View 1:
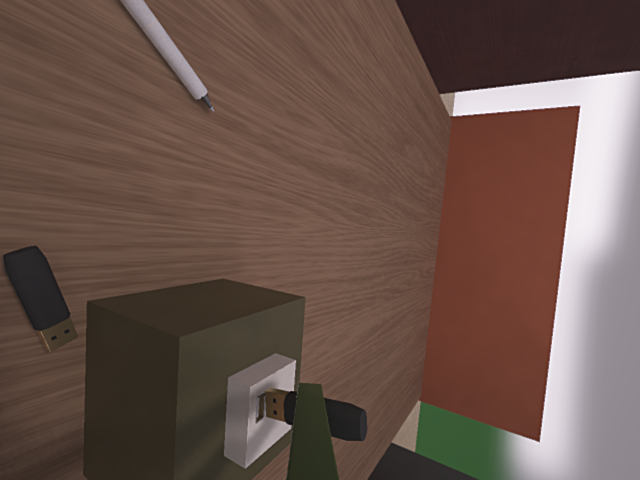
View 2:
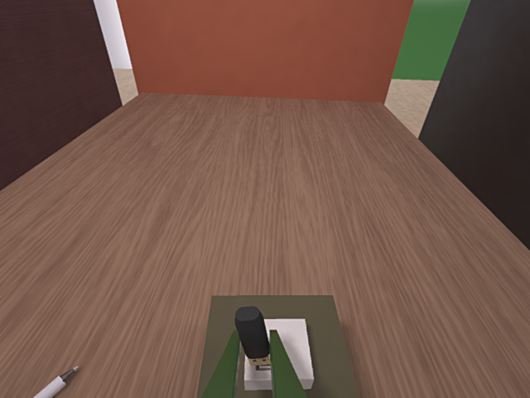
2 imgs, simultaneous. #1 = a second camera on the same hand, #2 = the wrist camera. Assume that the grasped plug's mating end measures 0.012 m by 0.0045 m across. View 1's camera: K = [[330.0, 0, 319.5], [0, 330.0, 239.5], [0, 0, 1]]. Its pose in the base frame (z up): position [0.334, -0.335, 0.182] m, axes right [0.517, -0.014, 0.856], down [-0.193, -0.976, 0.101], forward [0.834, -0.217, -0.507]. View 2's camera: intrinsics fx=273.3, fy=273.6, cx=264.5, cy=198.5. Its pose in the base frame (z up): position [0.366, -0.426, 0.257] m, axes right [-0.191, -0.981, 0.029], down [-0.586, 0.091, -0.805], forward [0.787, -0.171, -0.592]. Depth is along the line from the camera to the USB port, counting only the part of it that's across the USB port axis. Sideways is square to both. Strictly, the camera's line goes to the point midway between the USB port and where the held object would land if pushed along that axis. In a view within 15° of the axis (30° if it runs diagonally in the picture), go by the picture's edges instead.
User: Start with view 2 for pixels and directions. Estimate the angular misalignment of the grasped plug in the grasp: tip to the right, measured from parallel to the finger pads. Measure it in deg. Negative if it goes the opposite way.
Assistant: +8.7

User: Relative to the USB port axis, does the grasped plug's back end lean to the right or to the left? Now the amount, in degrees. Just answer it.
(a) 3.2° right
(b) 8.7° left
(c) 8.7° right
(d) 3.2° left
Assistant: b

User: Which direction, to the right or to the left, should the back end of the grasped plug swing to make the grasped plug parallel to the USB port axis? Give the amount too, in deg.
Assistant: Right, 8.7°

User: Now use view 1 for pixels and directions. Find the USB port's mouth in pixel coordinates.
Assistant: (260, 407)

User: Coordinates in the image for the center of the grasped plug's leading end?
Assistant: (268, 401)

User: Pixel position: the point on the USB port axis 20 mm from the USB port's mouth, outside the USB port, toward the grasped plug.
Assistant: (295, 423)

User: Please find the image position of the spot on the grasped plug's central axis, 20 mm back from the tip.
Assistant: (304, 410)

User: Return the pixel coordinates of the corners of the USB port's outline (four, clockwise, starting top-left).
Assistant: (257, 396), (264, 392), (263, 417), (256, 422)

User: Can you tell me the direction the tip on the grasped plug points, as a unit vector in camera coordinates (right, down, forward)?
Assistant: [-0.87, 0.05, 0.50]

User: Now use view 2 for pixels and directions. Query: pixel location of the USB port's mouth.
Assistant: (267, 364)

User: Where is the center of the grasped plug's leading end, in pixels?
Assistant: (260, 360)

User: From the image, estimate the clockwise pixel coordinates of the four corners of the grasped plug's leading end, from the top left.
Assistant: (250, 357), (271, 356), (271, 364), (250, 366)

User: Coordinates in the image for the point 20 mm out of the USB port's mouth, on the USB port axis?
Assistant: (268, 347)

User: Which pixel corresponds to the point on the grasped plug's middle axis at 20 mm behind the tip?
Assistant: (255, 343)

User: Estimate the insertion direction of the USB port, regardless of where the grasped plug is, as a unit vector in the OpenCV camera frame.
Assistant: [-0.03, 0.81, 0.59]

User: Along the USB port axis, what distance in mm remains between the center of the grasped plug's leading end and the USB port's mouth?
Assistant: 4.1 mm

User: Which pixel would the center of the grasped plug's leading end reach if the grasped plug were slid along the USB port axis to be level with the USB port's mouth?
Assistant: (260, 364)

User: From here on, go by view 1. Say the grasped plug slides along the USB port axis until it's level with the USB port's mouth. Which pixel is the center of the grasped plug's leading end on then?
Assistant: (261, 398)

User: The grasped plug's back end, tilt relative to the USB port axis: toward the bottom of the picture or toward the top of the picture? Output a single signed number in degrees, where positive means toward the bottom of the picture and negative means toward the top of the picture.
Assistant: -7.5

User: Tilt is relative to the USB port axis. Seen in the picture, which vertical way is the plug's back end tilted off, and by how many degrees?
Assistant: Up, 7.5°
